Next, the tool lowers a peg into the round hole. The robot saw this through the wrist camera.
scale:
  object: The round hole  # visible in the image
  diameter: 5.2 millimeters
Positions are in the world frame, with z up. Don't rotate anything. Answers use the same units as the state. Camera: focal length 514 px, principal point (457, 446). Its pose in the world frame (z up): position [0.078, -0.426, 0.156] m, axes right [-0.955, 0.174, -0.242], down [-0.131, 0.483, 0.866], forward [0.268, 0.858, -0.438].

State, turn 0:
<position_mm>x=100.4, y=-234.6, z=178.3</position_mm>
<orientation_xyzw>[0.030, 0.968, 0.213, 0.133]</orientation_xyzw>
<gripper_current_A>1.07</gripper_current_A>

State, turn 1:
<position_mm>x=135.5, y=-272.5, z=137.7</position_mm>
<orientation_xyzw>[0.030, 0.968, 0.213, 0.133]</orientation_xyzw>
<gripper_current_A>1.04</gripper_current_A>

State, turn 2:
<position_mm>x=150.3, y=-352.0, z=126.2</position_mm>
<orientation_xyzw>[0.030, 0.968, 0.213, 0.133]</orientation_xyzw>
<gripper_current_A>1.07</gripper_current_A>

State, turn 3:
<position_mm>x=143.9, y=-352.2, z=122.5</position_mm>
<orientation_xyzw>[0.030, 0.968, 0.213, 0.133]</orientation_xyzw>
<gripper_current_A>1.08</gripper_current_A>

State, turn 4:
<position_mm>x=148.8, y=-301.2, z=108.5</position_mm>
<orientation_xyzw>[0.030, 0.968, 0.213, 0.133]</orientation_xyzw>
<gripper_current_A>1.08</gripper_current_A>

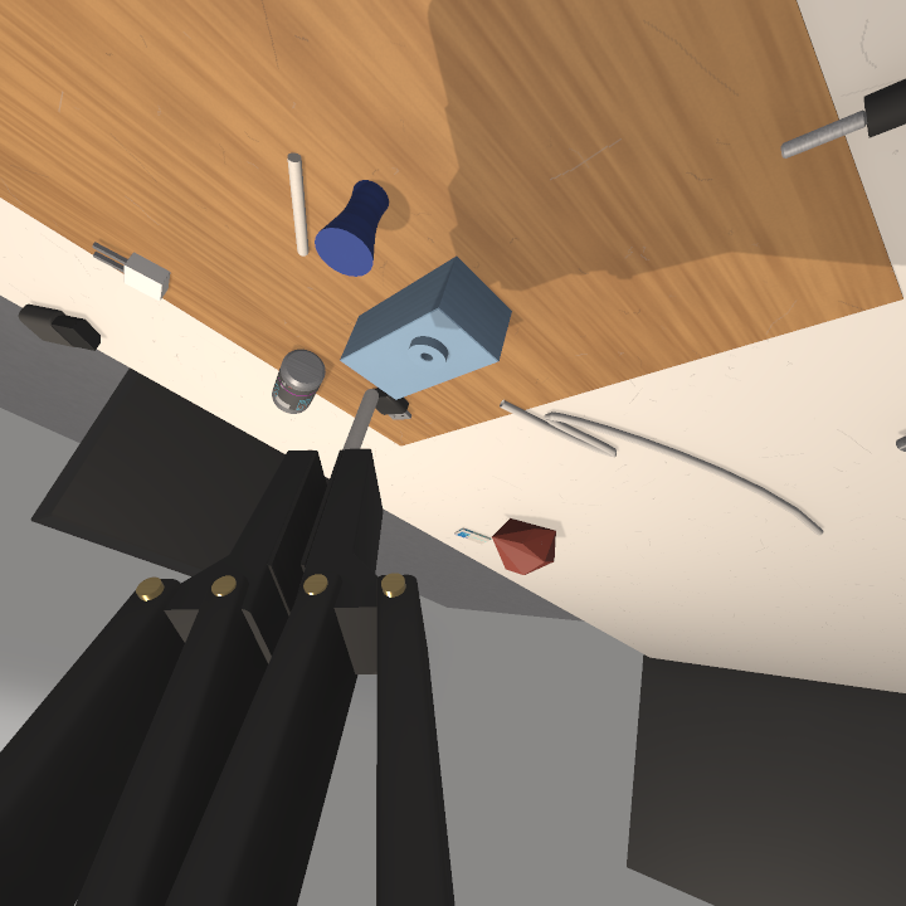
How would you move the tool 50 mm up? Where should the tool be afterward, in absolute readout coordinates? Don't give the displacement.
x=148.8, y=-301.2, z=158.5
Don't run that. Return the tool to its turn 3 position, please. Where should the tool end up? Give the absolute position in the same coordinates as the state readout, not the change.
x=143.9, y=-352.2, z=122.5
